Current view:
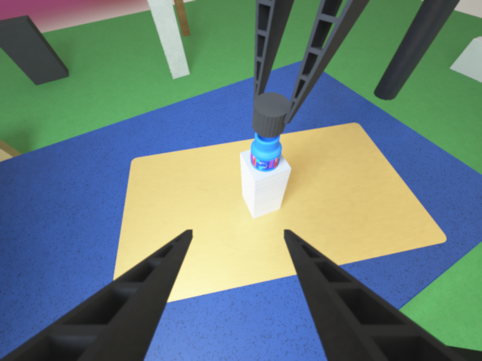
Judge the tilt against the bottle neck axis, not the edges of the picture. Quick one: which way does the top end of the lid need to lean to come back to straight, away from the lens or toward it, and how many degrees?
Away from the lens, 4.0°
